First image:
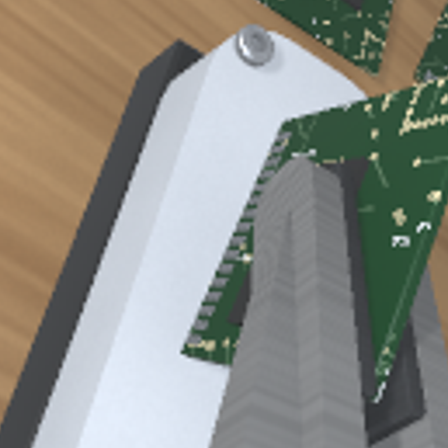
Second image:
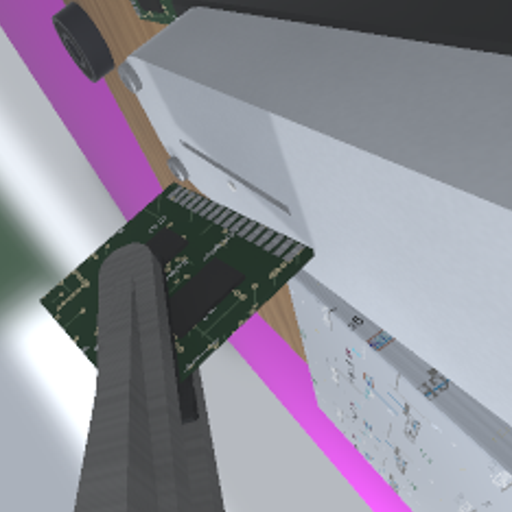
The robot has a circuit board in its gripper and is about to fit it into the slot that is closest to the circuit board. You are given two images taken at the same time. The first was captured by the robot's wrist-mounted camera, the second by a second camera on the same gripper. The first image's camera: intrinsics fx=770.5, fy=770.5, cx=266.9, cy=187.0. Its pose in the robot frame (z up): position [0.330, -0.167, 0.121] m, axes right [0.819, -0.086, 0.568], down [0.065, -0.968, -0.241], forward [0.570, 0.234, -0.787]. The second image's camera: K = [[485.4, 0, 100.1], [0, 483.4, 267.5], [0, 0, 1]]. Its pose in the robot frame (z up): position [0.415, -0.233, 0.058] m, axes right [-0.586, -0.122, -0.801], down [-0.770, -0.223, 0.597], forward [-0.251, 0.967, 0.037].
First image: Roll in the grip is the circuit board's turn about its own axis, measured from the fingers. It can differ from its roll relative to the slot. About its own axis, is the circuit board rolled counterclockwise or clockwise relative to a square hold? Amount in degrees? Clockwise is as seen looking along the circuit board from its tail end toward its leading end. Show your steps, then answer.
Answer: Across its leading end, its midline runs from (184, 355) to (286, 124)
Square in the fingers, that would run from (190, 358) to (281, 121)
So it's rolled about 3° clockwise
=> Clockwise, 3°

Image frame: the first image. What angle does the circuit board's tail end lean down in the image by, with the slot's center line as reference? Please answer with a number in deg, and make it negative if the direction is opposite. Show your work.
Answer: Leading end at (238, 233)
30 mm back along its center line: (386, 226)
If it were straight, that would be at (393, 177)
The difference has a component of 42.8 px down in the image
At about 9.74 px/mm, that's 42.8 / 9.74 = 4.4 mm
Its tail end leans asin(4.4 / 30) = 8° that way, so its leading end points up in the image
=> 8

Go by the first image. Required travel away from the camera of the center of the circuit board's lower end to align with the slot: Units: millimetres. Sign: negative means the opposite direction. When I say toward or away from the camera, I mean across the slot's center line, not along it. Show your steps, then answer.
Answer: The first image: leading end at (238, 233), slot at (266, 230)
The second image: leading end at (234, 212), slot at (225, 170)
Let g be the gap along the axis, d the offset away from the first image's camera, and s the offset downward in the first image
s ≈ -0.8 mm
In the first image it looks -3.8 mm out along the axis: 0.6 g + 0.8 d + 0.01 s = -3.8
In the second image it looks 3.1 mm out along the axis: 0.96 g + 0.02 d - 0.27 s = 3.1
Solving: g = 3.2 mm, d = -7.1 mm
=> 7.1

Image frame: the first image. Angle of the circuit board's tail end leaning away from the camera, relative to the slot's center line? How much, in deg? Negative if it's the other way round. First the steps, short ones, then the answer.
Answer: If it were straight, the circuit board would be seen about 35° from end-on
It's seen about 30° from end-on
Its tail end leans 35 - 30 = 5° closer to the camera, so its leading end points farther from the camera
=> -5
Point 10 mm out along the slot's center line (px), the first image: (308, 215)
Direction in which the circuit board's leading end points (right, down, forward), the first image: [-0.53, 0.08, 0.84]
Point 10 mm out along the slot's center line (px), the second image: (181, 204)
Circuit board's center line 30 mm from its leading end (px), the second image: (112, 324)
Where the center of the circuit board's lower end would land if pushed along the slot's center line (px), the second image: (248, 202)
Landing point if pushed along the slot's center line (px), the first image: (225, 238)
